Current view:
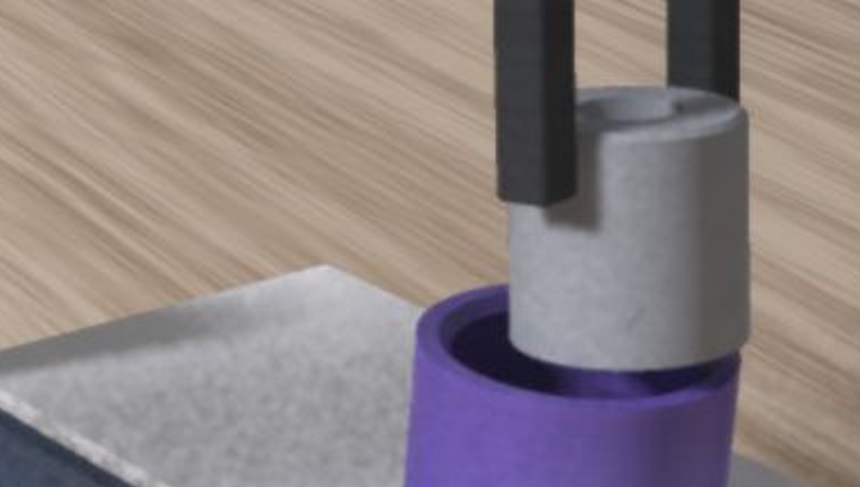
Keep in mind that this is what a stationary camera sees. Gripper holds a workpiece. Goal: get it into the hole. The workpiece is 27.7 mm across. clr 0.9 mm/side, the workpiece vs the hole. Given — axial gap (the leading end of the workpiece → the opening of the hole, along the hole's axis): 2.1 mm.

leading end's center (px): (629, 334)
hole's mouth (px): (578, 342)
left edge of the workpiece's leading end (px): (510, 334)
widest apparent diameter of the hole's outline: 253 px
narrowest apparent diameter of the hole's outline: 96 px
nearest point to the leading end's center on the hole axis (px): (580, 325)
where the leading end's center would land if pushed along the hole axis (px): (628, 350)
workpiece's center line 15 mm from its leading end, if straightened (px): (642, 211)
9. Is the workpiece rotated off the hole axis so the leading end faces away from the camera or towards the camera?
towards
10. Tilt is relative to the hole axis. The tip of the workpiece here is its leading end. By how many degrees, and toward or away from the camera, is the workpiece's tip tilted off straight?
5 degrees, toward the camera.
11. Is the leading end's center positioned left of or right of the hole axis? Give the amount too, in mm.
6 mm right
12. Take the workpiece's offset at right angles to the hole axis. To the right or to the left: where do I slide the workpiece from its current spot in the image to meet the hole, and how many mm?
To the left, 6 mm
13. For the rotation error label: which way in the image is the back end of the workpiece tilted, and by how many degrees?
Left, 6°
